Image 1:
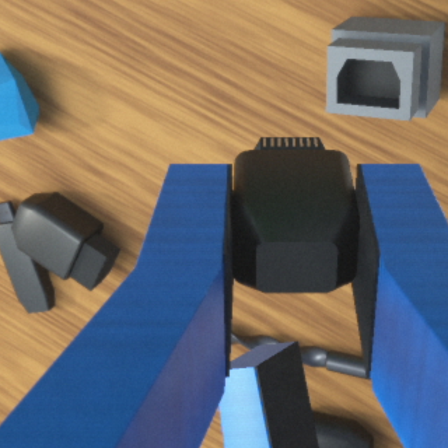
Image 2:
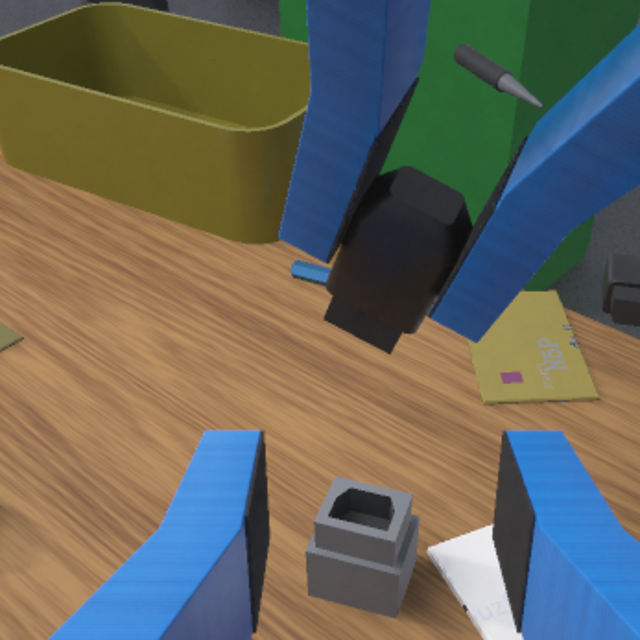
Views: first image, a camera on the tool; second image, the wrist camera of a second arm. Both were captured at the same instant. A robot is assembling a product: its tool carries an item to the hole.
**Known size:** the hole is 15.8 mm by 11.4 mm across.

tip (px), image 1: (289, 163)
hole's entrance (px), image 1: (368, 83)
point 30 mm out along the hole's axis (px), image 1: (333, 117)
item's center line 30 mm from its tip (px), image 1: (295, 251)
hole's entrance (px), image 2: (364, 507)
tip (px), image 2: (365, 320)
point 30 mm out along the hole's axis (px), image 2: (365, 420)
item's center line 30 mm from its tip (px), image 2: (418, 213)
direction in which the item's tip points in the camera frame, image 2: [-0.29, 0.49, 0.82]
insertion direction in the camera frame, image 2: [0.00, 0.71, 0.71]
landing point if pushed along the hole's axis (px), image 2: (363, 510)
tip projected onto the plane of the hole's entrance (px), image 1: (368, 87)
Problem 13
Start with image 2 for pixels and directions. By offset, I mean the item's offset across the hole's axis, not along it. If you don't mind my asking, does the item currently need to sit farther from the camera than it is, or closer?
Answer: farther
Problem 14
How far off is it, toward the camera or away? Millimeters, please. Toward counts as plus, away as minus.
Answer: +1 mm
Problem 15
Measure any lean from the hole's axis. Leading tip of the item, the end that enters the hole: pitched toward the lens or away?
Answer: Away
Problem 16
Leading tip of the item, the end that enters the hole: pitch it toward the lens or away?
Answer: Toward the lens
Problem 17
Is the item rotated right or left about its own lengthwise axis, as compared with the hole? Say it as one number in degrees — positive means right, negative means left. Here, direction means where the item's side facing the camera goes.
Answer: -1.9
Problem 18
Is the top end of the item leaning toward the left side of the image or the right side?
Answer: Right side
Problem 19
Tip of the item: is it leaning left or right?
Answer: Left.
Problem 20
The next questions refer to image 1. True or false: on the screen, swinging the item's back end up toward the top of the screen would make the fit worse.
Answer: False
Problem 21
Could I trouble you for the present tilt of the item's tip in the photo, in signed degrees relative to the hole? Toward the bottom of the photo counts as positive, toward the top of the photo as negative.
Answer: -7.5°
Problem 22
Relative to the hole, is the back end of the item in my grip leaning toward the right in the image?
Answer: Yes
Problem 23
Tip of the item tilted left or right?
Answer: Left
